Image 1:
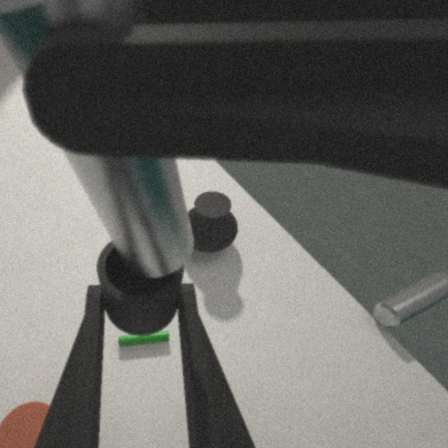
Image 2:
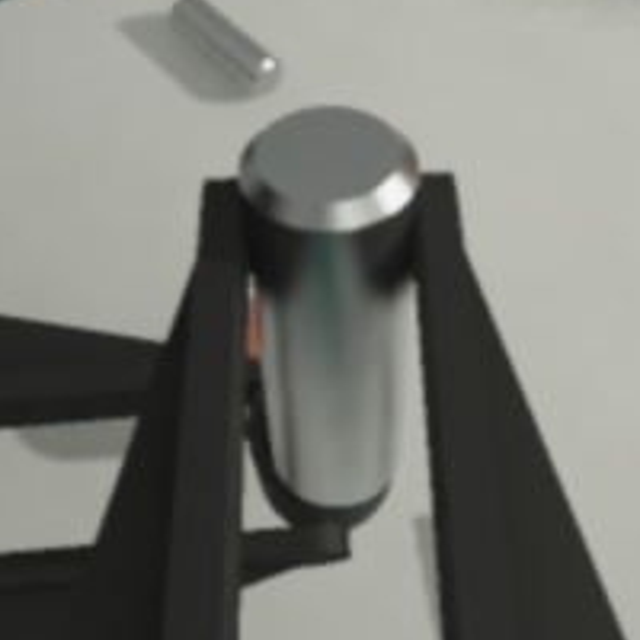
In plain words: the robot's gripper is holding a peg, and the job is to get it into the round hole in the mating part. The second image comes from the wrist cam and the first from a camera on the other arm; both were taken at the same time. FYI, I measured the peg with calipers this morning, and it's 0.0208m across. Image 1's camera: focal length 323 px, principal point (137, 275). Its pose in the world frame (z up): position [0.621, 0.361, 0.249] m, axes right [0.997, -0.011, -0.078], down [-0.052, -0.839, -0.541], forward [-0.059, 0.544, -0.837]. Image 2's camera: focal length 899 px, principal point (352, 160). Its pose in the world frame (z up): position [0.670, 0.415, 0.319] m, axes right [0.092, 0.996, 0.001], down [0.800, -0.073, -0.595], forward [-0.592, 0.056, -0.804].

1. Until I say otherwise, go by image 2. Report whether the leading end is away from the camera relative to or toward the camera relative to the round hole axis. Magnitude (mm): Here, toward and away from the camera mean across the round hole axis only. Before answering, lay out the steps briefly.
Image 2: leading end at (337, 450), round hole at (323, 426)
Image 1: leading end at (158, 250), round hole at (140, 264)
Let g be the gap along the axis, d the offset away from image 2's camera, and s the offset to the right in image 2
s ≈ 2.1 mm
In image 2 it looks -3.8 mm out along the axis: 0.29 g + 0.96 d - 0.02 s = -3.8
In image 1 it looks 4.0 mm out along the axis: 0.57 g + 0.03 d + 0.82 s = 4.0
Solving: g = 4.3 mm, d = -5.2 mm
Final answer: 5.2 mm toward

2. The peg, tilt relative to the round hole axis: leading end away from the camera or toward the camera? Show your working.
Leading end at (337, 450)
50 mm back along its center line: (330, 237)
If it were straight, that would be at (335, 330)
The difference has a component of 98.9 px away from the camera
At about 7.69 px/mm, that's 98.9 / 7.69 = 12.9 mm
Its back end leans asin(12.9 / 50) = 15° that way, so its leading end points toward the camera
Final answer: toward
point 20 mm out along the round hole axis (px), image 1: (139, 217)
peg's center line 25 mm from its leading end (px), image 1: (133, 184)
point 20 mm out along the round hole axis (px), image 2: (321, 387)
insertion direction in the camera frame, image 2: [-0.01, 0.55, 0.84]
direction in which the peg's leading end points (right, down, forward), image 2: [0.01, 0.74, 0.67]
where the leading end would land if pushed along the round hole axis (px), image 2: (337, 457)
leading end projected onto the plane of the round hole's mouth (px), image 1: (157, 259)
